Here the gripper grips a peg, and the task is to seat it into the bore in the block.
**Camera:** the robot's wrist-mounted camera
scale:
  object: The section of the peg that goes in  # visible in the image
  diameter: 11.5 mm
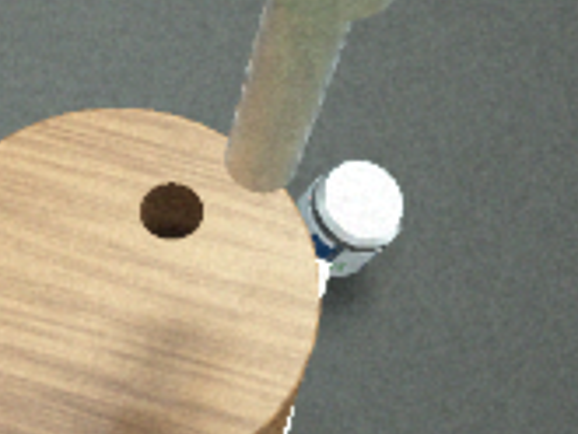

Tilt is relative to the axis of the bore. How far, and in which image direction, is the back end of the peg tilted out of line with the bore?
4° to the right

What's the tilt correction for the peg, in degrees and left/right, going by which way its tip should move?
4° right

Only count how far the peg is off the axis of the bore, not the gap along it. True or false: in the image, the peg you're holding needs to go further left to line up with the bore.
True

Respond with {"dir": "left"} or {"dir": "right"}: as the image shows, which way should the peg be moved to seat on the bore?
{"dir": "left"}

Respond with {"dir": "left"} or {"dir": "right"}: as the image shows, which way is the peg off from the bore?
{"dir": "right"}

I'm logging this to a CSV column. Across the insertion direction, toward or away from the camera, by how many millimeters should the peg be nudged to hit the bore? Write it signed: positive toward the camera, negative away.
-8.1

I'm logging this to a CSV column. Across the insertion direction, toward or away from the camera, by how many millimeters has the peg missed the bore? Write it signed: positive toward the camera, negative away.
8.1

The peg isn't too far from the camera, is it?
No, it isn't.
